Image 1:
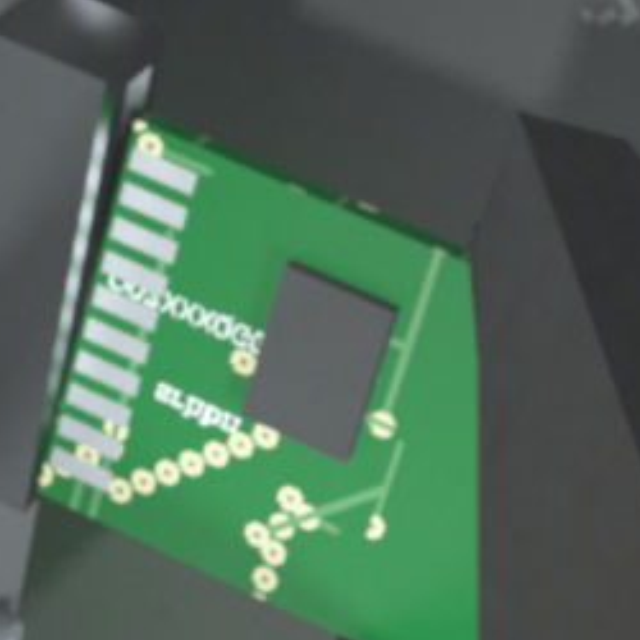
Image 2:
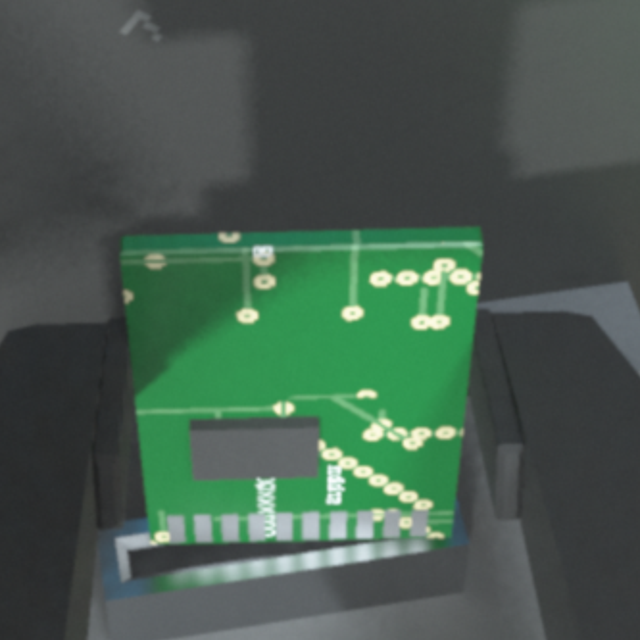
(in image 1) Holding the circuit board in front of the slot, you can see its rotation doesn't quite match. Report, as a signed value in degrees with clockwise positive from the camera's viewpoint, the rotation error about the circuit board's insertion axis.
+8.6 degrees

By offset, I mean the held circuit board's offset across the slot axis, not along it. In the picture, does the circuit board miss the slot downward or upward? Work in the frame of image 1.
It misses downward in the picture.

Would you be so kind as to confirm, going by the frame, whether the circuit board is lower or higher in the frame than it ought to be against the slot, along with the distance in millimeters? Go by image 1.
Lower, 1.3 mm

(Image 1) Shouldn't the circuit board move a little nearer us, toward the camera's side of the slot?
Yes

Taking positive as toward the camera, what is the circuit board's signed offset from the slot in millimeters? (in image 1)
-0.7 mm

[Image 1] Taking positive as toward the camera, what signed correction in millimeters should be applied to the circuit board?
+0.7 mm
